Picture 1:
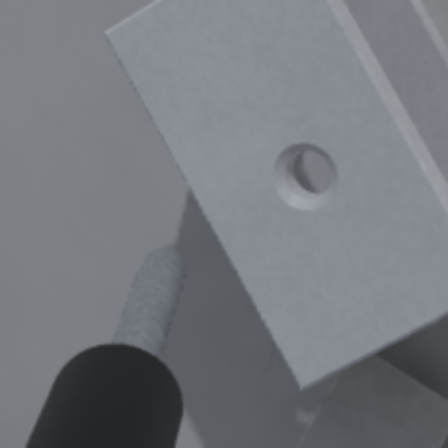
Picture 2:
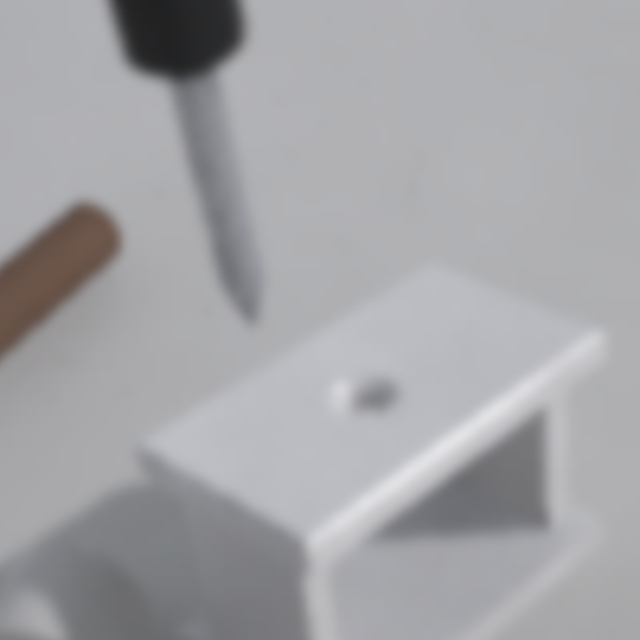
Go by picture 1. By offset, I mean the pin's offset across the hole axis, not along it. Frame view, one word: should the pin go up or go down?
up
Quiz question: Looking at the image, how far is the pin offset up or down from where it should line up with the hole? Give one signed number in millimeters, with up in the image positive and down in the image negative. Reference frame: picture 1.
-7.8 mm
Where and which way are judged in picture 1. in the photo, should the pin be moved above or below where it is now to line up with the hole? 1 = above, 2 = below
1
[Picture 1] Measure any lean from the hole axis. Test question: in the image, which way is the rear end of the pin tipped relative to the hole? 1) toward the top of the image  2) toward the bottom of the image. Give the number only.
2
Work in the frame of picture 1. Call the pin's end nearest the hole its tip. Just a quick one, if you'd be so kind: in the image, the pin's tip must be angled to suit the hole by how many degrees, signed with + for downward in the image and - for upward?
+5°
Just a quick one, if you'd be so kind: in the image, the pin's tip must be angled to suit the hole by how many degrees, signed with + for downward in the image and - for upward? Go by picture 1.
+5°
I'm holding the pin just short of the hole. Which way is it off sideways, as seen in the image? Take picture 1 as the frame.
Left.
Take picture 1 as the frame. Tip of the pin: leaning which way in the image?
Left
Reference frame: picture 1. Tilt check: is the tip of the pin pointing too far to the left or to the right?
left
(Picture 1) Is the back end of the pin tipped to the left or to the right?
right
